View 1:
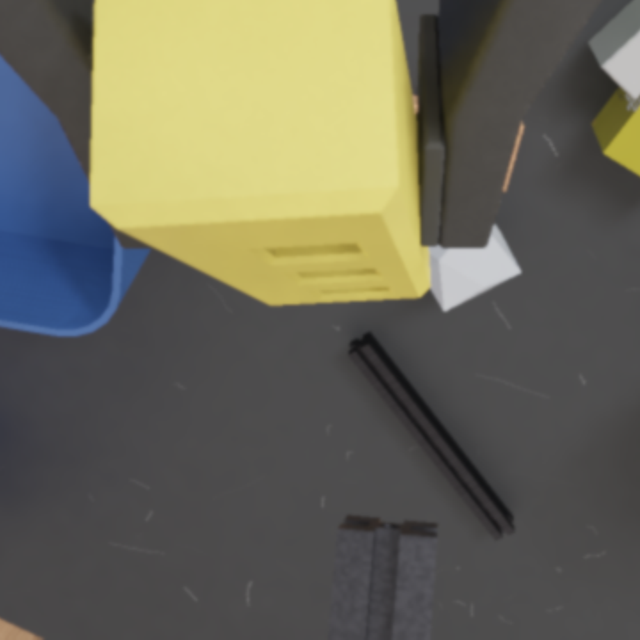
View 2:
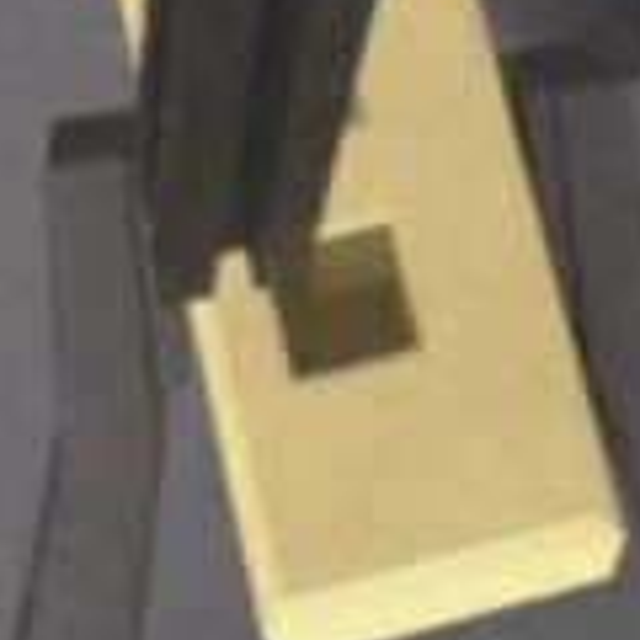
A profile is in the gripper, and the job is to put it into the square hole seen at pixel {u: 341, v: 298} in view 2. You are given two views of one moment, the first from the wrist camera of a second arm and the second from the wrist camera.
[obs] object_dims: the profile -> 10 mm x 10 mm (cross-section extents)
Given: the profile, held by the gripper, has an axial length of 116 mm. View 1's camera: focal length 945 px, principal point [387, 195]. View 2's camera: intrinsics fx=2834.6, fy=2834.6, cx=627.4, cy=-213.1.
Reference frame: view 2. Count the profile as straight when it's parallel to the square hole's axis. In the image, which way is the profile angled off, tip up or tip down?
Tip down
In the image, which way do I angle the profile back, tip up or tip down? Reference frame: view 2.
Tip up
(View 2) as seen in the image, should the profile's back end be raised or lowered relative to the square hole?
it should be lowered.
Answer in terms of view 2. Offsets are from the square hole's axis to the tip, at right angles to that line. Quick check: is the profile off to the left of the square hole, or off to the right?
It's off to the left.
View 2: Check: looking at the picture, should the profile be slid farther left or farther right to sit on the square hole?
Farther right
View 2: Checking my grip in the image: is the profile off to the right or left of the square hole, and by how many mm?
Left, 7.2 mm
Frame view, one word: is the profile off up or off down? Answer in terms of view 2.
down
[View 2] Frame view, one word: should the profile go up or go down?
up
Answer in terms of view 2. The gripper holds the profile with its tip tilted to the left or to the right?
The tip is tilted to the left.
